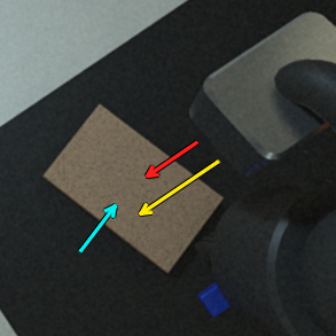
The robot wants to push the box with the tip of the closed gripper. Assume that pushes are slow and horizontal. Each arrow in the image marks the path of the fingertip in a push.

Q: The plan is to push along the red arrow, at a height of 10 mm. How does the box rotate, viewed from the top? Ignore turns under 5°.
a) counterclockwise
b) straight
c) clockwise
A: b
